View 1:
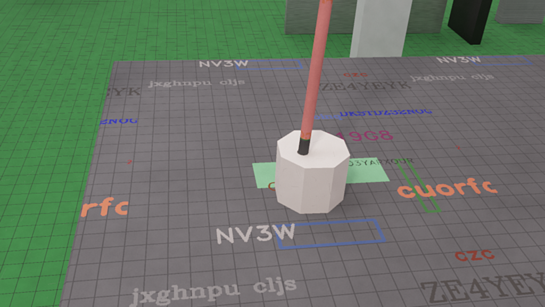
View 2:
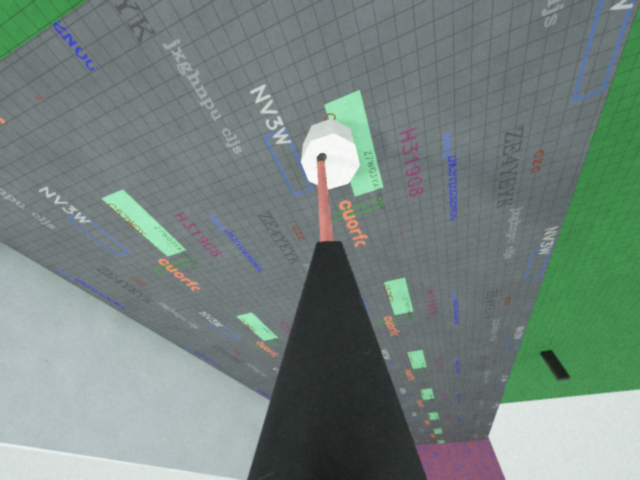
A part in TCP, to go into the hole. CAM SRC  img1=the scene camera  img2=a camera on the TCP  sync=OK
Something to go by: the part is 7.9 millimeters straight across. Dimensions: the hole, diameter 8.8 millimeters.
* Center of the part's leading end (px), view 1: (302, 153)
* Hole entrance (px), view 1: (302, 152)
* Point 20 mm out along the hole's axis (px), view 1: (305, 128)
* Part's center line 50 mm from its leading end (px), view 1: (312, 91)
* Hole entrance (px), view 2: (322, 156)
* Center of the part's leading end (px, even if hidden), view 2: (320, 157)
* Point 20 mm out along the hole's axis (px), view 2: (322, 166)
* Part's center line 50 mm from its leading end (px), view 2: (322, 187)
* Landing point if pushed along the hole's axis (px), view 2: (320, 157)
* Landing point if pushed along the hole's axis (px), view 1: (302, 153)
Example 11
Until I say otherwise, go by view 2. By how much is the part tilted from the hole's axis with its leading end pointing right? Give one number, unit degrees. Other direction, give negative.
-2
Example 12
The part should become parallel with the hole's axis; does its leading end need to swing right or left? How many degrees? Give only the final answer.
Right, 2°
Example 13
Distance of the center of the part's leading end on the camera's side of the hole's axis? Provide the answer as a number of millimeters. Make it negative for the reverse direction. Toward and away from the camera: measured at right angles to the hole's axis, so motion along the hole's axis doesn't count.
0
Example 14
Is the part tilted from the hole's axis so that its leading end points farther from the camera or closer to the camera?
Closer
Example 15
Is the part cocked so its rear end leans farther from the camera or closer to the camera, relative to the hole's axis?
Farther
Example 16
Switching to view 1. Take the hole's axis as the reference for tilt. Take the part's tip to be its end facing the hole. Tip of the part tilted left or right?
Left
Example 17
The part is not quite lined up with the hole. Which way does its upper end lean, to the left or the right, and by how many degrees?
To the right, 3°
